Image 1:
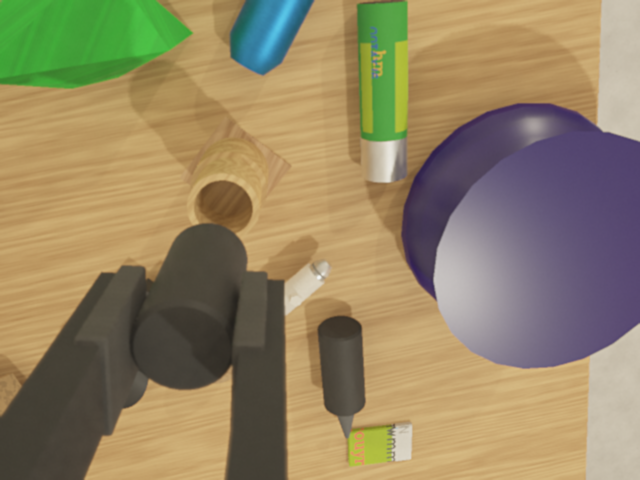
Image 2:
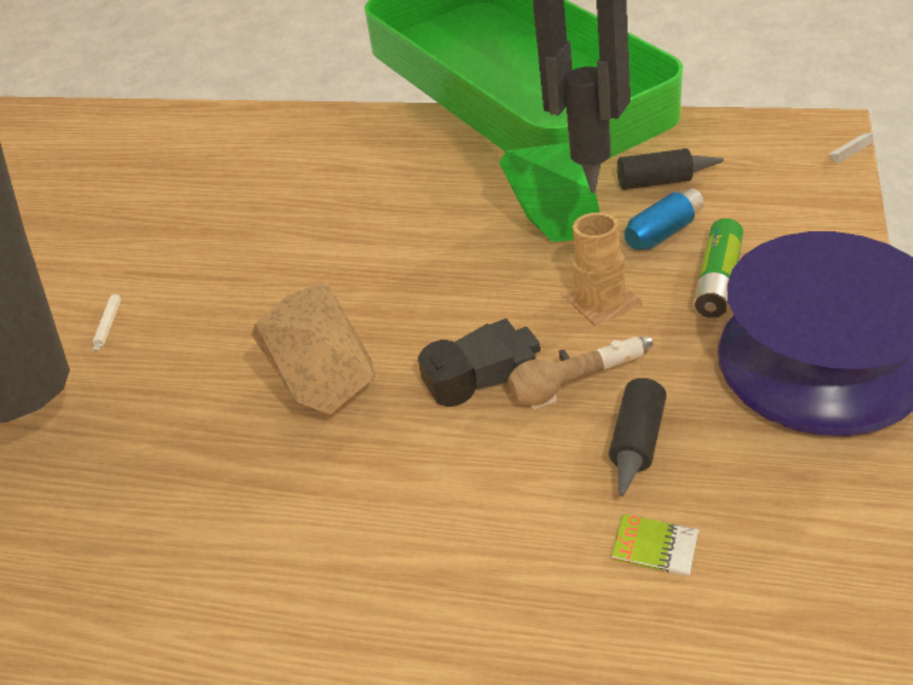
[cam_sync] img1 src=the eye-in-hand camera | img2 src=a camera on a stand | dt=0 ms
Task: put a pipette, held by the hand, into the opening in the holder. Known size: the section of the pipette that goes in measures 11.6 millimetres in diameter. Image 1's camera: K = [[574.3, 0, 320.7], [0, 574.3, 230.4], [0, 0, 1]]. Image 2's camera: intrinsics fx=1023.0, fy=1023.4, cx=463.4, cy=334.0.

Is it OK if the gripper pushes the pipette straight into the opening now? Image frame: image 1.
Yes. It's lined up and straight, so guide it straight in.
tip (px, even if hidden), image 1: (217, 230)
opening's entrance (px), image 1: (223, 208)
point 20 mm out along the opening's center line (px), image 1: (217, 230)
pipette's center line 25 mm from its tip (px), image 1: (207, 264)
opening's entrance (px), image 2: (595, 225)
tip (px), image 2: (593, 192)
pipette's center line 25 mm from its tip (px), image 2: (590, 148)
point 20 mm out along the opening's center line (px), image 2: (593, 192)
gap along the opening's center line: 20.0 mm
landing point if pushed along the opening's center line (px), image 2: (595, 225)
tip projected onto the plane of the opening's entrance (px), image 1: (223, 208)
